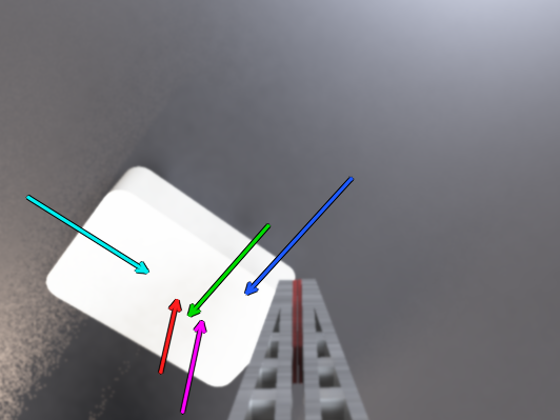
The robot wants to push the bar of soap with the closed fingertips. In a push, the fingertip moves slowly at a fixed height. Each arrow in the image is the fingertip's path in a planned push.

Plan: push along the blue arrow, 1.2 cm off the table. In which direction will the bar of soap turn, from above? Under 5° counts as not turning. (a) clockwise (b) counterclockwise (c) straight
a
